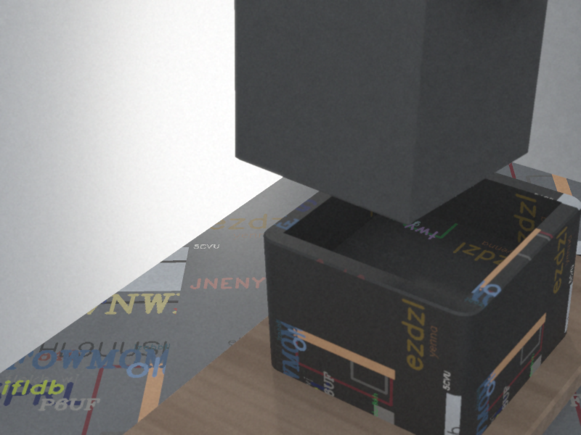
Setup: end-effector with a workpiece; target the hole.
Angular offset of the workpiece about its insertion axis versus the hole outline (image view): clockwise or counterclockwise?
clockwise

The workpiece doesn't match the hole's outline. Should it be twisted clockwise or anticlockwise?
anticlockwise

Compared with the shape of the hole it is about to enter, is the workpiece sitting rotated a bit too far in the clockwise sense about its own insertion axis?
Yes

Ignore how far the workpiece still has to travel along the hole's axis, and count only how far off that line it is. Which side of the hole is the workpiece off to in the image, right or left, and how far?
Left, 7.5 mm

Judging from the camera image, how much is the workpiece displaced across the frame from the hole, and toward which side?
7.5 mm toward the left

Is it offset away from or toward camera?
Toward

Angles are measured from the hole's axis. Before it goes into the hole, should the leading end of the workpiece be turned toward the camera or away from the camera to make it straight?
away

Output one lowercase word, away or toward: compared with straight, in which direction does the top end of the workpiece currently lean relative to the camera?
away

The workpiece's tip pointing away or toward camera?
toward

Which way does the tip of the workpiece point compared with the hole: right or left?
Left

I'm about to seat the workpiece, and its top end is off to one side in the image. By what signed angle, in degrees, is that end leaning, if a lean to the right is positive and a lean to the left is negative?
3°

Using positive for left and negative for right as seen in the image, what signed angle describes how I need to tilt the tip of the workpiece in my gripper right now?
-3°
